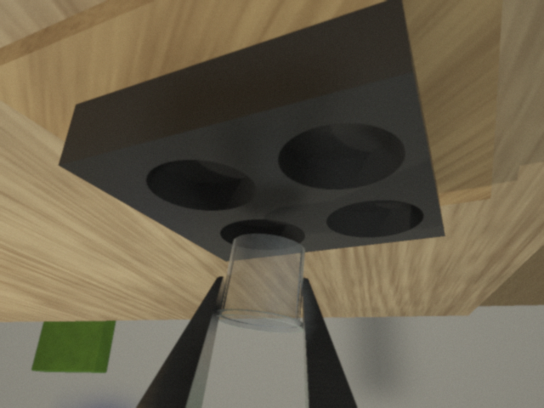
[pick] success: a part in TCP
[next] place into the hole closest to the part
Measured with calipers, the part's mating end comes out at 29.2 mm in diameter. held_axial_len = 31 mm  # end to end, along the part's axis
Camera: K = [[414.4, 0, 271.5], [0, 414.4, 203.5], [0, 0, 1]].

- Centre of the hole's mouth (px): (262, 236)
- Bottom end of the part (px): (269, 247)
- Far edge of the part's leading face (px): (268, 258)
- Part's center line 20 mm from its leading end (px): (262, 296)
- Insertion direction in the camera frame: [0.03, -0.90, 0.43]
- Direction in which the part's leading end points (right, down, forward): [0.13, -0.90, 0.42]
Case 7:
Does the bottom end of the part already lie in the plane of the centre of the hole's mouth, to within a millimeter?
No
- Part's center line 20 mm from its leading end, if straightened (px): (267, 296)
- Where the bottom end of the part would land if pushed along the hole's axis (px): (269, 223)
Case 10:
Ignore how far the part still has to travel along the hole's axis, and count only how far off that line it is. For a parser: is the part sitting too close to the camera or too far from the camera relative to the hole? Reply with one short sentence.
It is too close to the camera.
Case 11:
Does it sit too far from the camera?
No.
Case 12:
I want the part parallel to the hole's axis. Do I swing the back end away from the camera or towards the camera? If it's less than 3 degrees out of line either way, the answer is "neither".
neither
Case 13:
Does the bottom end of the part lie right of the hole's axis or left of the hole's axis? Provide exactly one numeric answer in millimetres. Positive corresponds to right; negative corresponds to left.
+2.9
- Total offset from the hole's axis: 15.7 mm
